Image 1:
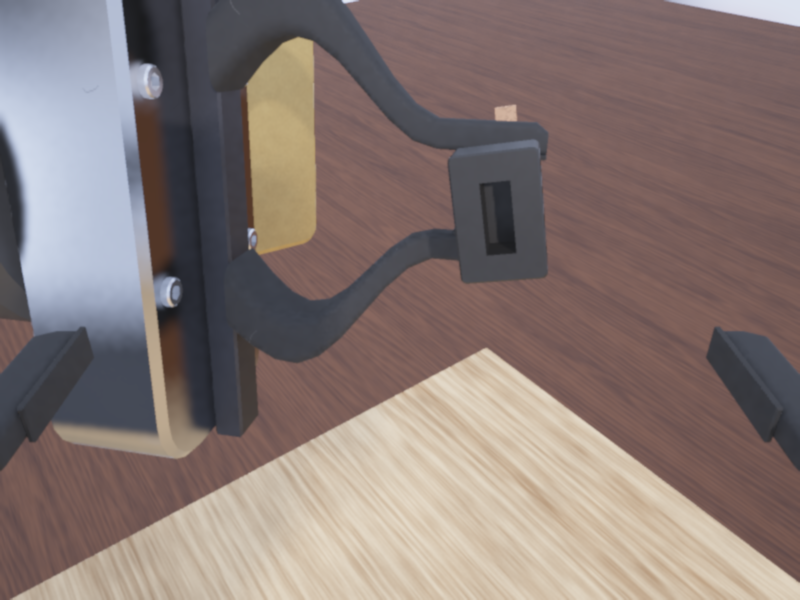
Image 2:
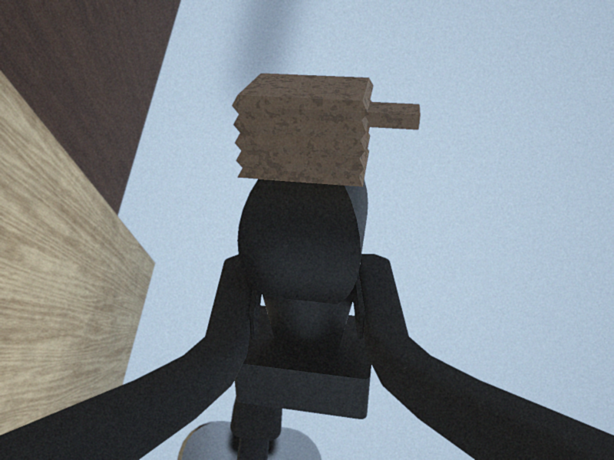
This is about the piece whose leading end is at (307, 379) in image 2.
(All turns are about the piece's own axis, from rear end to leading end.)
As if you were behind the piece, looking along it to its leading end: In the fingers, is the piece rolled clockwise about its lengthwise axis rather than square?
yes
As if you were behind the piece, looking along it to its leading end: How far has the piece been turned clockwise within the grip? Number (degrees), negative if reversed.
+10
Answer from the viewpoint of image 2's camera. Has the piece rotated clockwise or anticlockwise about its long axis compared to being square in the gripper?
clockwise
